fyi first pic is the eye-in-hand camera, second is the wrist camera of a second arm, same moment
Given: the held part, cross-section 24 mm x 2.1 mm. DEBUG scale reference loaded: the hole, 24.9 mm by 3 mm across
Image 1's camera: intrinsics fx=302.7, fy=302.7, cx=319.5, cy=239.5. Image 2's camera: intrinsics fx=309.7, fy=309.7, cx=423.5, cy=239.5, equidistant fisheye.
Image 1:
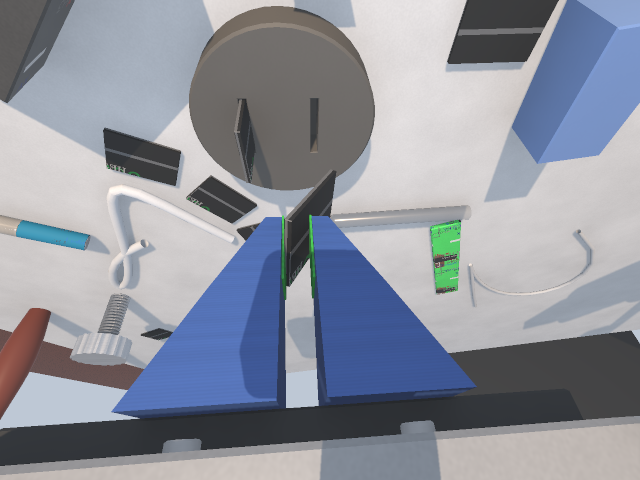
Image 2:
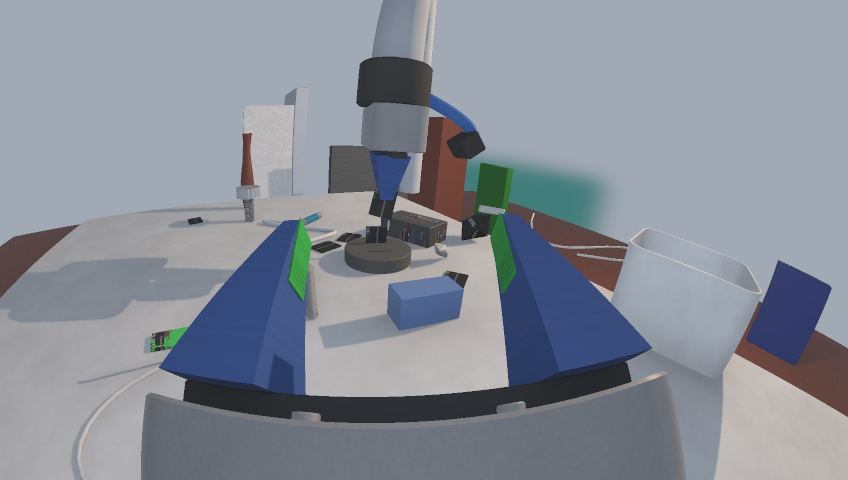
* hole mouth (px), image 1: x=314, y=127
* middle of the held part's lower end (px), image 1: x=329, y=201
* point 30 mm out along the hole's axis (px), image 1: x=318, y=178
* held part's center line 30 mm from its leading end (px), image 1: x=290, y=252
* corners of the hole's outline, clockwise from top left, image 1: x=310, y=98, x=318, y=98, x=317, y=152, x=310, y=152
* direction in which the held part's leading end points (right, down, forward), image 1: [0.38, -0.56, 0.74]
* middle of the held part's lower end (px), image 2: x=379, y=217
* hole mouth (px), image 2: x=380, y=251
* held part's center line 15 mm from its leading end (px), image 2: x=383, y=203
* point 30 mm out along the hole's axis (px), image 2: x=381, y=224
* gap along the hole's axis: 39 mm
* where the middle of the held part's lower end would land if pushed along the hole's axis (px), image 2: x=378, y=252
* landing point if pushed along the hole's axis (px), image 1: x=322, y=133
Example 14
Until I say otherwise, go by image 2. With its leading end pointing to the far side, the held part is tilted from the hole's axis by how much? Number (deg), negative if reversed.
-30
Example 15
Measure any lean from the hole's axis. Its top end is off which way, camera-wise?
Away from the camera.
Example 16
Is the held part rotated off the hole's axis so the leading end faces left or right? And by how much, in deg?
left, 11 degrees
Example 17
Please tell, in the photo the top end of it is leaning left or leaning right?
right
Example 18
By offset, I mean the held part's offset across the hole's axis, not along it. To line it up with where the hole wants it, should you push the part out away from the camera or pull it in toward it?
Push out
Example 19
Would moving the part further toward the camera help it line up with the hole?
No
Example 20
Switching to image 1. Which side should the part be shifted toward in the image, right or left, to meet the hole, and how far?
Left, 3 mm
